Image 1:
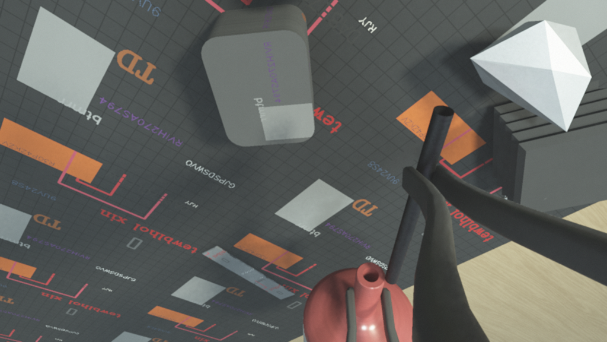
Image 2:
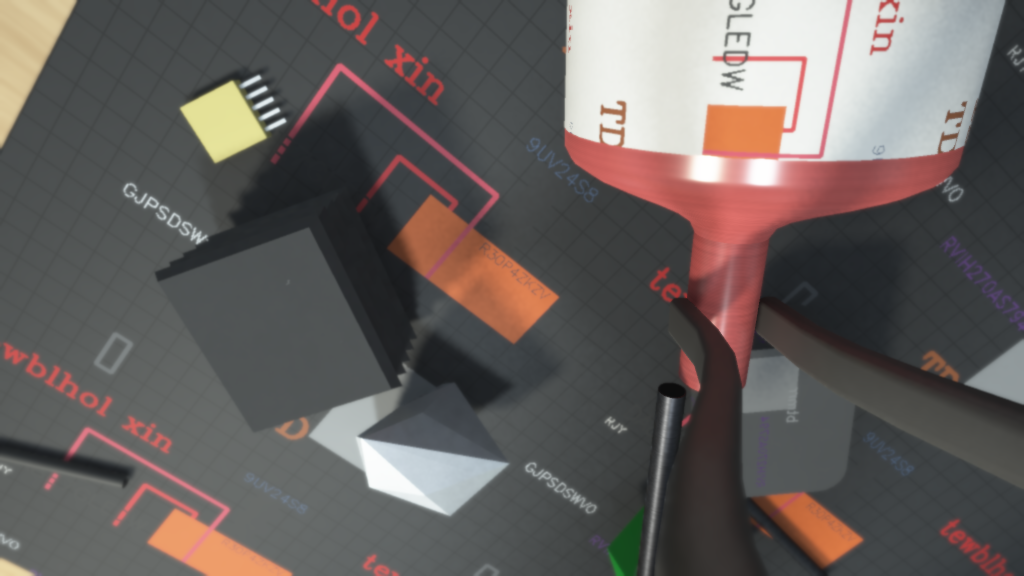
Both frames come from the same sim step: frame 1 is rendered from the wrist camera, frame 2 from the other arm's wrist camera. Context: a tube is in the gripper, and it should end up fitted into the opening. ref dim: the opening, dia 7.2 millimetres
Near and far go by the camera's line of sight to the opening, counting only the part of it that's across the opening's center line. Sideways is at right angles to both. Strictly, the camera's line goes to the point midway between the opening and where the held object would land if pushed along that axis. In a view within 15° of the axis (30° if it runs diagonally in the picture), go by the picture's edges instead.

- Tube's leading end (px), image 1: (391, 278)
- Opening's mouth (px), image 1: (370, 274)
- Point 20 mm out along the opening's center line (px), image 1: (376, 250)
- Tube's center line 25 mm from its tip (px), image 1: (401, 245)
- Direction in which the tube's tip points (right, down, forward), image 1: [0.00, 0.74, 0.67]
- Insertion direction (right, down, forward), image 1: [0.01, 0.72, 0.70]
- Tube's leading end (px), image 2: (672, 390)
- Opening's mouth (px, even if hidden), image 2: (711, 378)
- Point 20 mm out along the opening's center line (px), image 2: (700, 458)
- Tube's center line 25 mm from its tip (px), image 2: (660, 486)
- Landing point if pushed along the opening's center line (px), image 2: (672, 385)
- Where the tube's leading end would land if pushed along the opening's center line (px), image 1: (390, 280)

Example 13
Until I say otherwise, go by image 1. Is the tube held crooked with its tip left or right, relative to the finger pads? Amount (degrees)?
0.6 deg left

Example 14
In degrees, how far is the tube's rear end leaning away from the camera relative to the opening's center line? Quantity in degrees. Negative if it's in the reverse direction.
2.0

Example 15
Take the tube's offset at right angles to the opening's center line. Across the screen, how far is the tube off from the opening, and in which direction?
8.8 mm to the right

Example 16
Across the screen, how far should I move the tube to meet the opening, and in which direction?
8.8 mm to the left
